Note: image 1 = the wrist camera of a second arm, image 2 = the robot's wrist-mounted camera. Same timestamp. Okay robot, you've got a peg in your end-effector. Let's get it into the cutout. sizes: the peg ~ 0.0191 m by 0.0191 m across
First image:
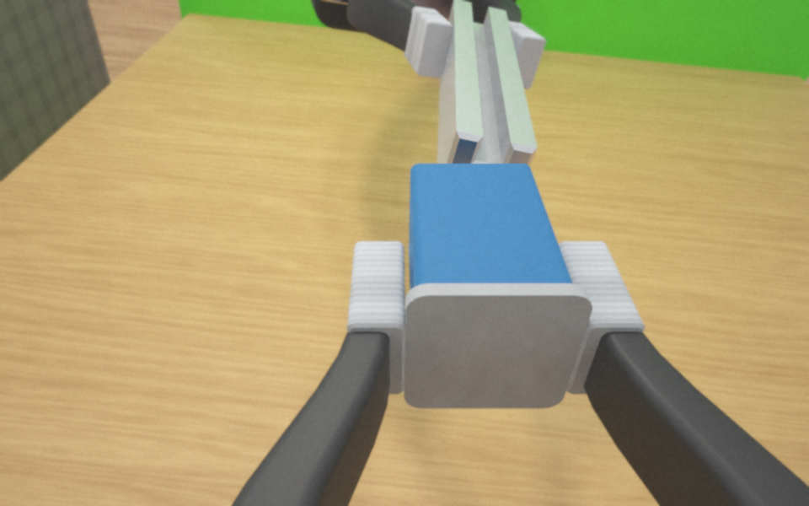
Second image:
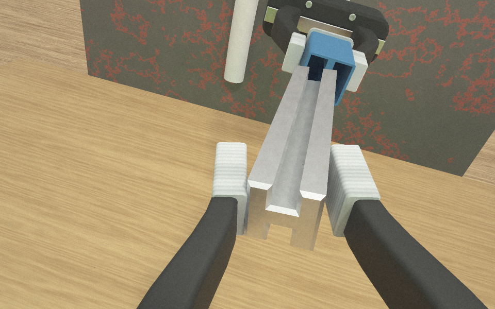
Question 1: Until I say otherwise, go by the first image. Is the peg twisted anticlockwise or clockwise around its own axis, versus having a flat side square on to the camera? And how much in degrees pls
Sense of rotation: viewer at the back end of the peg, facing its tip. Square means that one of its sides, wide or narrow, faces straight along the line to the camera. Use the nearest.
anticlockwise, 21°

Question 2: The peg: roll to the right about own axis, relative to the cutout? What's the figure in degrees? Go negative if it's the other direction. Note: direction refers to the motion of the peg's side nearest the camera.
11

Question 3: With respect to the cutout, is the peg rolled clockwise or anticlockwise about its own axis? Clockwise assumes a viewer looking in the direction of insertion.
anticlockwise

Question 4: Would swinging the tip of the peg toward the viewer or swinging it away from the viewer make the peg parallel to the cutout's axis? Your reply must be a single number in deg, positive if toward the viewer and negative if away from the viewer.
1

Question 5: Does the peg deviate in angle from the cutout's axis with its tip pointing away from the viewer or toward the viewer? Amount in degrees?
away, 1°

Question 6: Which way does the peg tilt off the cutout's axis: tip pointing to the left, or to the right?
left

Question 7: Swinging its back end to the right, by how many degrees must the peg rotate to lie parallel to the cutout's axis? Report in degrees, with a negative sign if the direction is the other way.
-5
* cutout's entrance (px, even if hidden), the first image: (466, 212)
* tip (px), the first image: (484, 176)
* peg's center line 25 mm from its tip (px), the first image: (480, 125)
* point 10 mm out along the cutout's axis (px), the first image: (461, 187)
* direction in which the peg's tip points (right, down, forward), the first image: [-0.07, 0.66, -0.74]
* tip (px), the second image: (313, 86)
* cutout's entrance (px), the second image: (324, 80)
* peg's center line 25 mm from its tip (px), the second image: (308, 106)
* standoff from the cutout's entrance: 14 mm
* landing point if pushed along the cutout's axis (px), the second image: (314, 75)
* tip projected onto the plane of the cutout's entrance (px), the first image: (492, 209)

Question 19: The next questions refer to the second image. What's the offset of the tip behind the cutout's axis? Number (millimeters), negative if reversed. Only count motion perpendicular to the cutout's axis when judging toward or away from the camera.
-3

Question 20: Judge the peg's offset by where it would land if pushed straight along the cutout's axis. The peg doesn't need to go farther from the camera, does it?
Yes, it does.

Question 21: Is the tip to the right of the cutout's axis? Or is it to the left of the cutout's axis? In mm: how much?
left, 5 mm

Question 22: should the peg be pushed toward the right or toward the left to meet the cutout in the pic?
toward the right
